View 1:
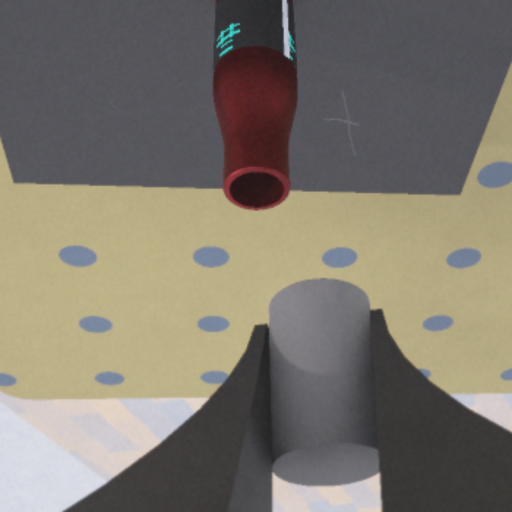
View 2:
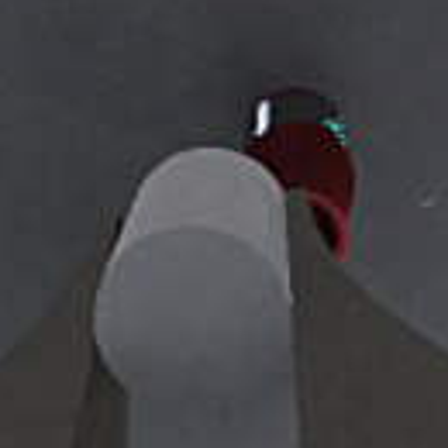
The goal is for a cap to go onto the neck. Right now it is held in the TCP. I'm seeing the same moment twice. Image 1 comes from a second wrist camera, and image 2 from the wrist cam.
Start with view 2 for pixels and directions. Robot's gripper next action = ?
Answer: Move the cap 10.9 mm to the right and 7.5 mm further from the camera. Then slide it straight on.
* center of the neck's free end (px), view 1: (256, 190)
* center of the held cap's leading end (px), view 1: (319, 305)
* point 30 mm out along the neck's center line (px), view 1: (258, 329)
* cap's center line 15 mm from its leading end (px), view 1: (324, 381)
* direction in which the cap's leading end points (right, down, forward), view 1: [-0.06, -0.79, 0.60]
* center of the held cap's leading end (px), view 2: (210, 224)
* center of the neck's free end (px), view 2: (299, 237)
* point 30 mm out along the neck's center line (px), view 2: (303, 323)
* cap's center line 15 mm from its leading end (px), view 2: (202, 268)
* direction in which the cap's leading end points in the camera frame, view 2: [0.06, -0.18, 0.98]
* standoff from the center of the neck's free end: 20.9 mm
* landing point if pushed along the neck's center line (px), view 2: (219, 176)
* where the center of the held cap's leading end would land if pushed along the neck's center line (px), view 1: (313, 214)
